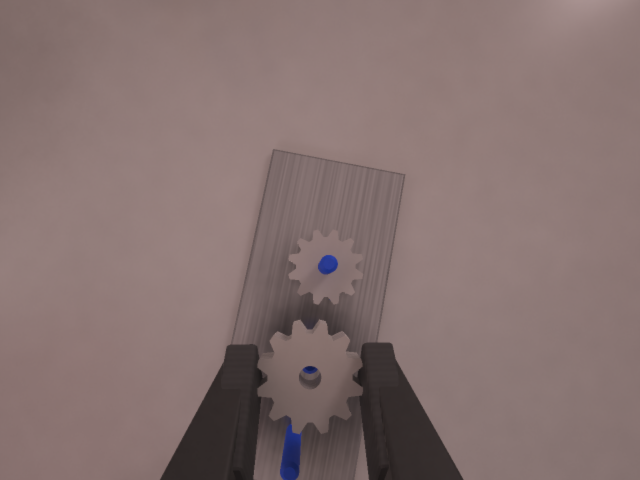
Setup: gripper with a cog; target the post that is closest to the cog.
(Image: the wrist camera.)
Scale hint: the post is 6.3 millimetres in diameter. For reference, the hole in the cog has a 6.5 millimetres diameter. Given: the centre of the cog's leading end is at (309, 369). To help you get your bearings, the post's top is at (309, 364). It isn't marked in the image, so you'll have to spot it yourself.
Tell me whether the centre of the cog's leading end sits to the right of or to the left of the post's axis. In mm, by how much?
0.0 mm
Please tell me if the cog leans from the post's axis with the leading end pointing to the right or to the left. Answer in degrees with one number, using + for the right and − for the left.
-0.1
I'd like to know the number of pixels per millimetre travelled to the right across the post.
3.0
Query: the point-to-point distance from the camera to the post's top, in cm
12.6 cm
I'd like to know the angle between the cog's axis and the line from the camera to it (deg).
13.1
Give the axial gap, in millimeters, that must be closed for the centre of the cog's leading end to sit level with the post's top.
Can't tell exactly when looking along the axis: roughly 0 to 12 mm. A side view would settle it.
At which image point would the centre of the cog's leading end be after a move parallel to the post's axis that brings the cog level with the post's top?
(309, 364)
